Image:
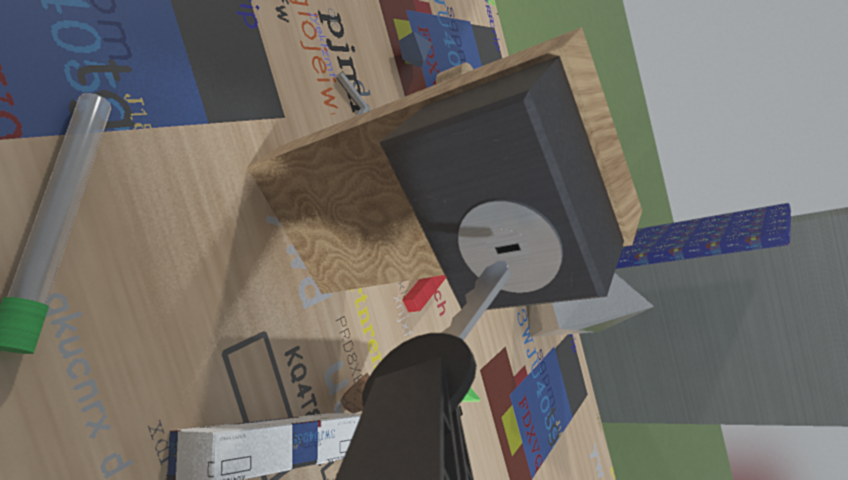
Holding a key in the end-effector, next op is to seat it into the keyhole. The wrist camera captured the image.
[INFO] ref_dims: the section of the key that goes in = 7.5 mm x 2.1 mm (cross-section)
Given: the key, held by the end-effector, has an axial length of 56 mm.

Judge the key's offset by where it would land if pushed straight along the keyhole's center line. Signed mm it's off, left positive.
-1 mm
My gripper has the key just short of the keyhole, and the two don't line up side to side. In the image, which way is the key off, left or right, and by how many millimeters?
Right, 1 mm
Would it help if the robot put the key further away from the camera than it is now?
Yes
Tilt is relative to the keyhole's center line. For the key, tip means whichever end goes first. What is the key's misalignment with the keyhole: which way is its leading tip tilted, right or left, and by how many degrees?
Right, 4.8 degrees
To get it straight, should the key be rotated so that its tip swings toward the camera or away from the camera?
Away from the camera
